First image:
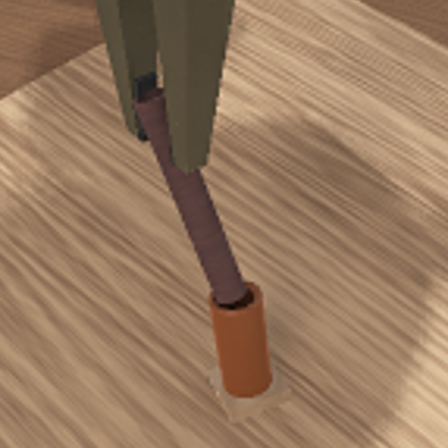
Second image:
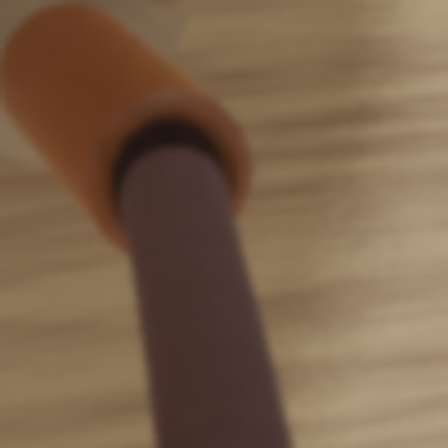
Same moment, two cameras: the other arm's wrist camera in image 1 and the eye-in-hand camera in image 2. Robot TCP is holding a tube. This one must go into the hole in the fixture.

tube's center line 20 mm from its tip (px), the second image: (201, 326)
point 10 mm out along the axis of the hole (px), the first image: (230, 262)

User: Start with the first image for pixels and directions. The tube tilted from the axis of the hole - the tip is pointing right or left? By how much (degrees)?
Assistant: 12° right

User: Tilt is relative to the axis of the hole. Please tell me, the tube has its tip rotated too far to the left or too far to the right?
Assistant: Too far to the right.
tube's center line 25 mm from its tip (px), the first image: (195, 206)
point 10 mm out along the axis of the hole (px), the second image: (216, 226)
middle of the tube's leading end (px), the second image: (173, 197)
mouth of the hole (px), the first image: (234, 295)
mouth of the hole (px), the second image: (171, 180)

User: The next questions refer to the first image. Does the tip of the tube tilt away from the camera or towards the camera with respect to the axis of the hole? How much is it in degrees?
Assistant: 7° towards
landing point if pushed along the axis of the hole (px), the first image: (231, 297)
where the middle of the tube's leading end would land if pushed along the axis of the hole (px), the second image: (169, 192)
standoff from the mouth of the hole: 1 mm
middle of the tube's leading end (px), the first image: (231, 293)
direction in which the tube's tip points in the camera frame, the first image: [0.27, 0.72, 0.64]
